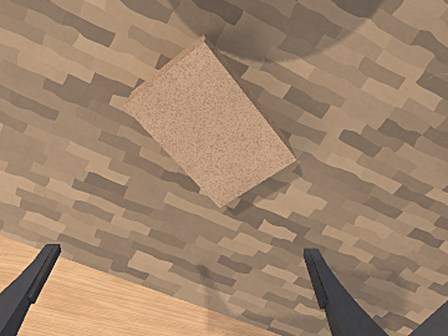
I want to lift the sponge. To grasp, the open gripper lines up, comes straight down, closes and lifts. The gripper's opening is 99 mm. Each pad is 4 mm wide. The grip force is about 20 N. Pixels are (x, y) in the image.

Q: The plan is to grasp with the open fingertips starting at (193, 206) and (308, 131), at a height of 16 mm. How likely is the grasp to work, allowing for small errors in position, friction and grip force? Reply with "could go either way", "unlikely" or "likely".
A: likely
